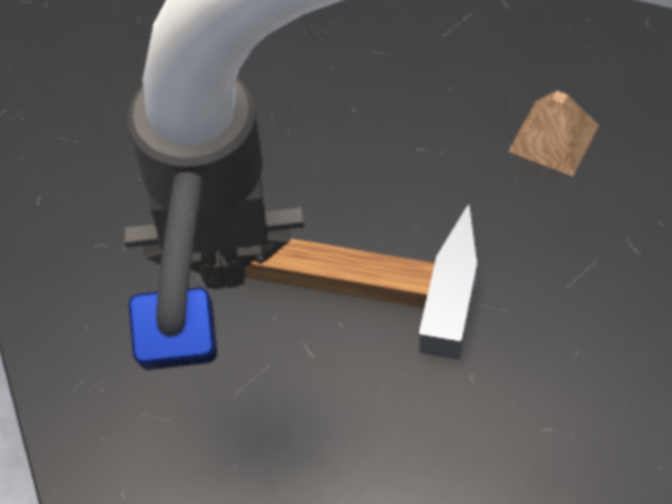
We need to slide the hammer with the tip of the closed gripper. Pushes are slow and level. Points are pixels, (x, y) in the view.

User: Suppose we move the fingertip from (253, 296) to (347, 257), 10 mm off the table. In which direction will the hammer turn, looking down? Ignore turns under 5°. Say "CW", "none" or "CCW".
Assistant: CW
